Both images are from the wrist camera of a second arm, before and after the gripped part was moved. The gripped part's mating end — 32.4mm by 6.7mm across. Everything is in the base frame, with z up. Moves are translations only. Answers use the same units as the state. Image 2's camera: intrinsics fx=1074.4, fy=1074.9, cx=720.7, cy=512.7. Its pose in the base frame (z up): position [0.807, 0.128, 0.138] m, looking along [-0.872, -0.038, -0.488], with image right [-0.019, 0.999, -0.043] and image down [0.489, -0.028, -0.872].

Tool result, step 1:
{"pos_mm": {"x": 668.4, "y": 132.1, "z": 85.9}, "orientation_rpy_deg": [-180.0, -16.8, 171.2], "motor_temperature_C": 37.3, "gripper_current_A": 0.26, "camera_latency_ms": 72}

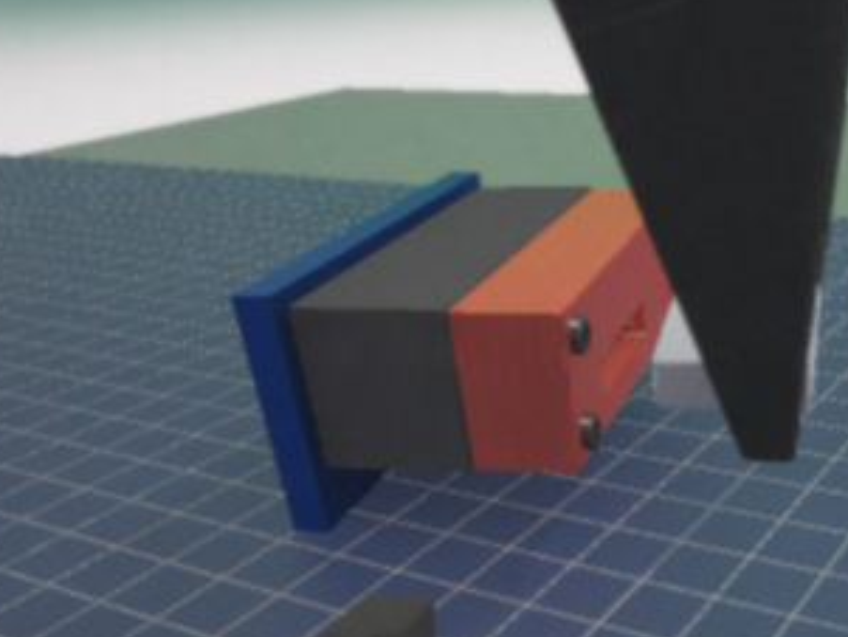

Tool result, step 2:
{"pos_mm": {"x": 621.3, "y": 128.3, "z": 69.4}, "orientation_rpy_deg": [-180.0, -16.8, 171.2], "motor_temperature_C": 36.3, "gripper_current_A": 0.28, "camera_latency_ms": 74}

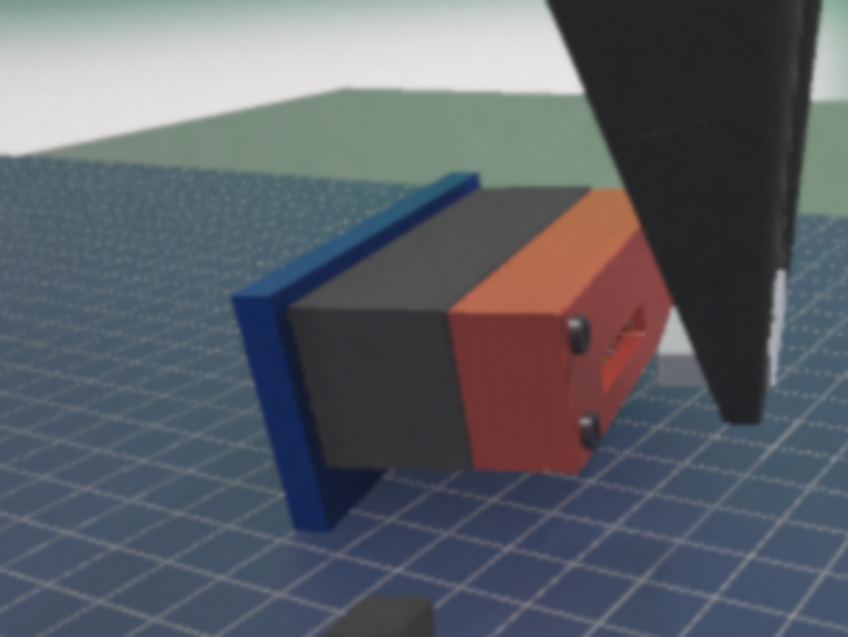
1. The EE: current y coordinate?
128.3 mm
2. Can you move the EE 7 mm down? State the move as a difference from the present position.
{"x": 0.0, "y": 0.0, "z": -7.0}
